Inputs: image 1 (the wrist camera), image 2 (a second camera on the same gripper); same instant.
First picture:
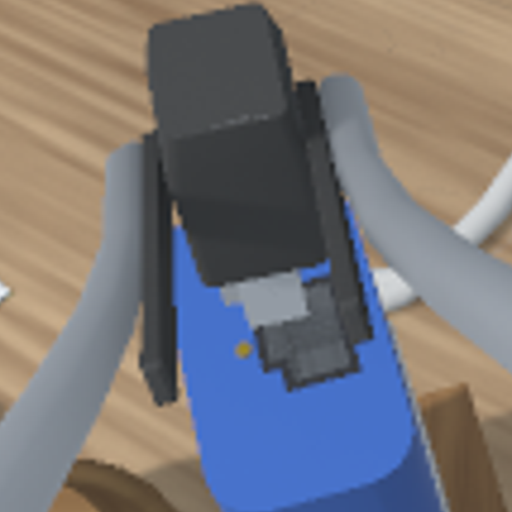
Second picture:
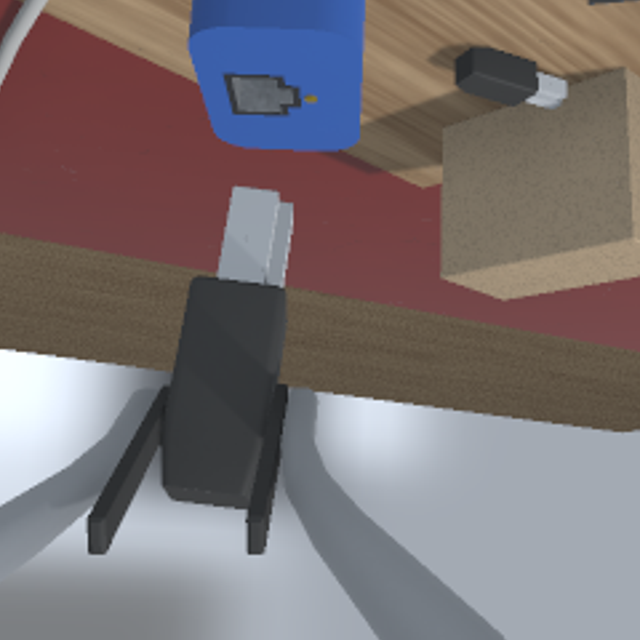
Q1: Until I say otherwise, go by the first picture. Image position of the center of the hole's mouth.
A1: (311, 331)
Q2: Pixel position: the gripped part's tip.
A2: (269, 276)
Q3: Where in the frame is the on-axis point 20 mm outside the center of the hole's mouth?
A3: (277, 247)
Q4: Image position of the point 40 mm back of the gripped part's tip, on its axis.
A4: (220, 88)
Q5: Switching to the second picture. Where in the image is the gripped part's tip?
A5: (257, 205)
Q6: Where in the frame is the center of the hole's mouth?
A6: (257, 95)
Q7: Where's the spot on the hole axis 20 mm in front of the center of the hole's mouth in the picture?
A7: (248, 214)
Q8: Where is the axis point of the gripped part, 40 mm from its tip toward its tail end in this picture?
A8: (211, 473)
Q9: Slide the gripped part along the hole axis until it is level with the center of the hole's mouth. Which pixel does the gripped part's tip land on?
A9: (266, 87)
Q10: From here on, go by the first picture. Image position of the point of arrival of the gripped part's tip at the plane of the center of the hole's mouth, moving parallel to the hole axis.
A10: (303, 356)
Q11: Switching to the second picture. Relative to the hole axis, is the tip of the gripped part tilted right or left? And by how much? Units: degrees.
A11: Right, 5 degrees
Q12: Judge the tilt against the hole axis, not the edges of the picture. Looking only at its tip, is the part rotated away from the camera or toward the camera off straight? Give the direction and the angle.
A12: Away from the camera, 5°
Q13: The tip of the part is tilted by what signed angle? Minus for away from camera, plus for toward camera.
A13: -5°
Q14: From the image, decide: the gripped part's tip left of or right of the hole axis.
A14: Right
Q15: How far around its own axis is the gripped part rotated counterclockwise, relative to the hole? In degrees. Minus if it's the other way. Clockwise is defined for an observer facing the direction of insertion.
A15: -2
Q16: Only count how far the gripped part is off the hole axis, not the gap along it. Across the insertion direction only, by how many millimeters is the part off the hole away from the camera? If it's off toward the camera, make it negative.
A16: -3.3 mm
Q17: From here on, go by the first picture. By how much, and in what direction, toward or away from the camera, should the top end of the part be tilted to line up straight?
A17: 6° away from the camera
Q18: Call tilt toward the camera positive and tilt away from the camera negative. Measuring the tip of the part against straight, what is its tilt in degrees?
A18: -6°
